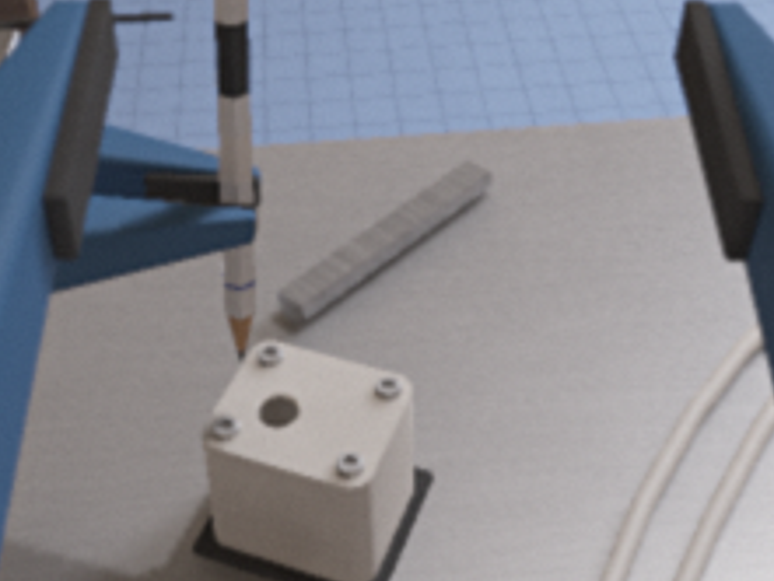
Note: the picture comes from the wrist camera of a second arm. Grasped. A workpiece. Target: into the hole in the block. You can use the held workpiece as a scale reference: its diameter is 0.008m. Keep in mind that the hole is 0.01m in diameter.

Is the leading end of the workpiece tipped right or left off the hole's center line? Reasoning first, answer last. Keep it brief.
Leading end at [241, 361]
50 mm back along its center line: [236, 186]
If it were straight, that would be at [223, 194]
The difference has a component of 13.3 px right
At about 4.65 px/mm, that's 13.3 / 4.65 = 2.9 mm
Its rear end leans asin(2.9 / 50) = 3° that way, so its leading end points left
Answer: Left
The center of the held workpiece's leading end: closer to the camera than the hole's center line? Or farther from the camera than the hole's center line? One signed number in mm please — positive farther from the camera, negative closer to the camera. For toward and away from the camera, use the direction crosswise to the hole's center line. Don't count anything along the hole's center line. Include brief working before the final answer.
Leading end at [241, 361], hole at [277, 410]
Gap along the axis ≈ 12.5 mm
Pushed straight in, it lands at [245, 398]
Its miss has a component of 16.0 px farther from the camera
Scale that way ≈ 3.17 px/mm
Offset = 16.0 / 3.17 = 5.0 mm
Answer: 5.0
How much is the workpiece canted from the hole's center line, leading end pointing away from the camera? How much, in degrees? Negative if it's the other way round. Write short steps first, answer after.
Leading end at [241, 361]
50 mm back along its center line: [236, 186]
If it were straight, that would be at [223, 194]
The difference has a component of 6.4 px farther from the camera
At about 2.88 px/mm, that's 6.4 / 2.88 = 2.2 mm
Its rear end leans asin(2.2 / 50) = 3° that way, so its leading end points closer to the camera
Answer: -3
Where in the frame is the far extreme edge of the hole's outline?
[276, 394]
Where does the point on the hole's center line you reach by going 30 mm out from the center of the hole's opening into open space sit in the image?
[269, 317]
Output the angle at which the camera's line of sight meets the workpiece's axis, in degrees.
47
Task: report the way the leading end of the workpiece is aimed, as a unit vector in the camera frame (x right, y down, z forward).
[-0.02, 0.88, 0.48]
